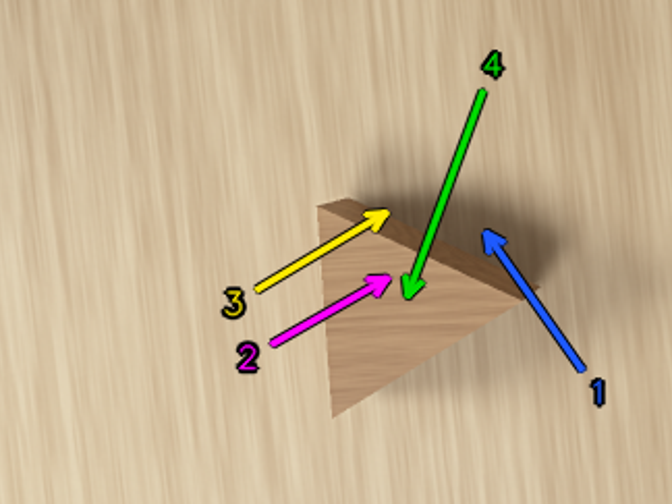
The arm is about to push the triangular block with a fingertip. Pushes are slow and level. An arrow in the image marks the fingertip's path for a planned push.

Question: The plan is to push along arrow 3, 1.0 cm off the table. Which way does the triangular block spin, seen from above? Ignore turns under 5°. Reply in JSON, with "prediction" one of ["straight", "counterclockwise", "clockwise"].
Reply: {"prediction": "clockwise"}
